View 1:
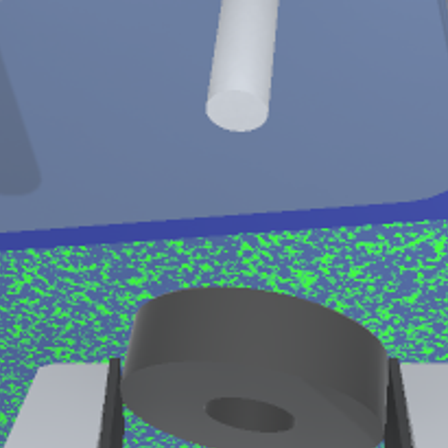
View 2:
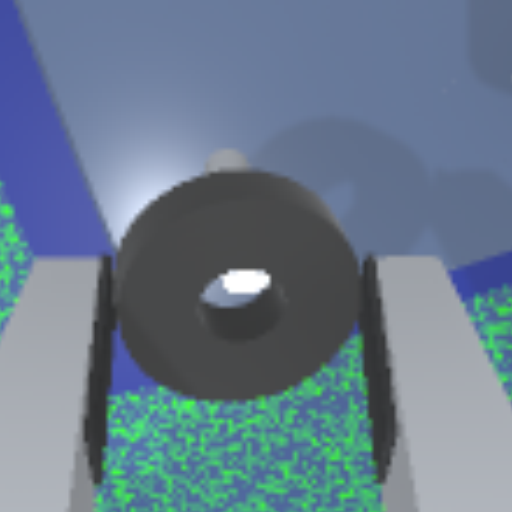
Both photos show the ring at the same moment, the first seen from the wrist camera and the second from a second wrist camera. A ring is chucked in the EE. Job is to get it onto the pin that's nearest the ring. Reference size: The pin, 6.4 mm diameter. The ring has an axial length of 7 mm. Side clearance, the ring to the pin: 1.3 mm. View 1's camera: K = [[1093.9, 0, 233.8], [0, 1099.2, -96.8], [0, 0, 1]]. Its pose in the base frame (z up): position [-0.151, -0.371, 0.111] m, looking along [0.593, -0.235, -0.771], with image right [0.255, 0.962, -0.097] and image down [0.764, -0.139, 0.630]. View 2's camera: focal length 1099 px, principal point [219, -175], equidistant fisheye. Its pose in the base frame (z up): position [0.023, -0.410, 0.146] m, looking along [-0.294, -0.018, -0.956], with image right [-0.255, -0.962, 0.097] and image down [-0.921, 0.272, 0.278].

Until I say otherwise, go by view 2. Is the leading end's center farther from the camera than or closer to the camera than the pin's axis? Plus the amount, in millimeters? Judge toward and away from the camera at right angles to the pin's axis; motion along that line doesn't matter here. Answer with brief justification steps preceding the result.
View 2: leading end at [231, 272], pin at [246, 275]
View 1: leading end at [259, 342], pin at [236, 111]
Let g be the gap along the axis, d the offset away from view 2's camera, and s the offset to the right in view 2
s ≈ -1.7 mm
In view 2 it looks -0.6 mm out along the axis: 0.65 g + 0.76 d + 0.01 s = -0.6
In view 1 it looks 21.8 mm out along the axis: 0.77 g - 0.62 d + 0.14 s = 21.8
Solving: g = 16.6 mm, d = -15.0 mm
Answer: 15.0 mm closer
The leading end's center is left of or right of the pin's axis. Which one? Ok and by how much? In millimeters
1.7 mm left
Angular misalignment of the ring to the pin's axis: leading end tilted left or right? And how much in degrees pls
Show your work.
Leading end at [231, 272]
10 mm back along its center line: [247, 323]
If it were straight, that would be at [241, 334]
The difference has a component of 7.8 px right
At about 10.14 px/mm, that's 7.8 / 10.14 = 0.8 mm
Its back end leans asin(0.8 / 10) = 5° that way, so its leading end points left
Answer: 5° left
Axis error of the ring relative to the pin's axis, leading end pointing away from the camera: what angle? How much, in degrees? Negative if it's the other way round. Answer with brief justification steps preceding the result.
If it were straight, the ring would be seen about 40° from end-on
It's seen about 33° from end-on
Its back end leans 40 - 33 = 7° closer to the camera, so its leading end points farther from the camera
Answer: 7
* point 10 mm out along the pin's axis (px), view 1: [226, 193]
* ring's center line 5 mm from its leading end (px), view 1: [252, 394]
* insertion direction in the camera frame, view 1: [0.10, -0.63, 0.77]
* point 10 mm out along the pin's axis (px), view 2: [256, 327]
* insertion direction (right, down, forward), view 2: [-0.10, -0.28, 0.96]
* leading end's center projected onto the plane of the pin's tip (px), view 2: [216, 185]
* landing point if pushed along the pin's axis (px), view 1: [271, 200]
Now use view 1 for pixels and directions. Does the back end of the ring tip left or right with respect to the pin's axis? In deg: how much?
3° left
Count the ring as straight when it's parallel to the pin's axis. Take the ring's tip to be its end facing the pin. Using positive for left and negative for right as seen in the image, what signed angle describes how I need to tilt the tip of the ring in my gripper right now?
3°
